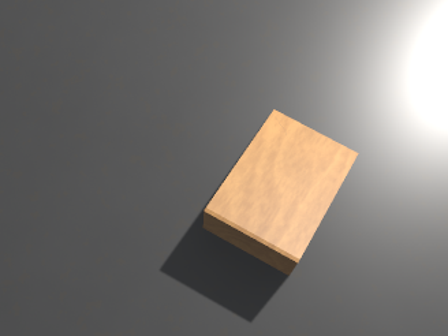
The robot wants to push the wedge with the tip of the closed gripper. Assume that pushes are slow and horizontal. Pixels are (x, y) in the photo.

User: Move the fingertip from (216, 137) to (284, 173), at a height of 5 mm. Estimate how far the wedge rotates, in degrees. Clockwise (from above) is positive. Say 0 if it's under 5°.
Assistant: 41
